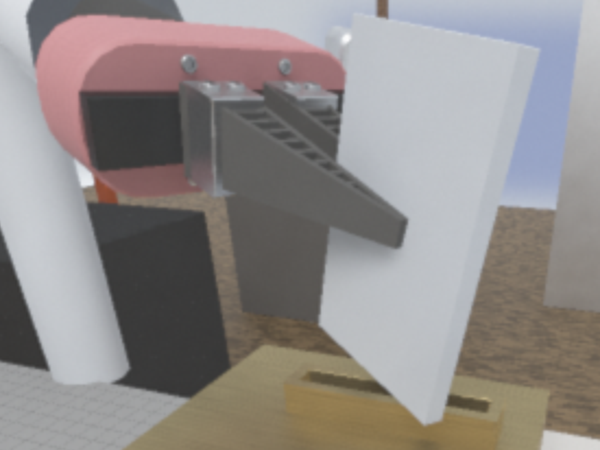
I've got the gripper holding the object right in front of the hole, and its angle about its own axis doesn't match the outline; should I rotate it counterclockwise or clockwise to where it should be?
Rotate it 35° counterclockwise.
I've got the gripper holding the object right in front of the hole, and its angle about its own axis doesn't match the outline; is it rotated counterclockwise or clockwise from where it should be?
It's rotated 35° clockwise from where it should be.
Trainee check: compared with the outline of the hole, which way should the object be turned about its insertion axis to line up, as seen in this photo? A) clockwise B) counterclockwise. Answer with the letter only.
B
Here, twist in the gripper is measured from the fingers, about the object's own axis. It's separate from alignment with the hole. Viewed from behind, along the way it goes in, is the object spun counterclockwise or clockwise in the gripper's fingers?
clockwise
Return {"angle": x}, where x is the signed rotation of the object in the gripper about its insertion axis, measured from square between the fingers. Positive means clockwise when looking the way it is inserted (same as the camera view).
{"angle": 10}
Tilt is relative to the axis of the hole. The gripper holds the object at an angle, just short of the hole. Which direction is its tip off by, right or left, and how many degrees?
Left, 10 degrees
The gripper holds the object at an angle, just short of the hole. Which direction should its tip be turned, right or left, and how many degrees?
Right, 10 degrees
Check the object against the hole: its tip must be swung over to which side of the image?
Right
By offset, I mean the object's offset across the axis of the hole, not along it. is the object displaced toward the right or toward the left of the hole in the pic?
toward the left
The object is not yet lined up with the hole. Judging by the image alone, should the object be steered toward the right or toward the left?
Toward the right
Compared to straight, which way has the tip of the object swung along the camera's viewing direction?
Away from the camera
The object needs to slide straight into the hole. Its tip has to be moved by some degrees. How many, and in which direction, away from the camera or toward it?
4 degrees, toward the camera.
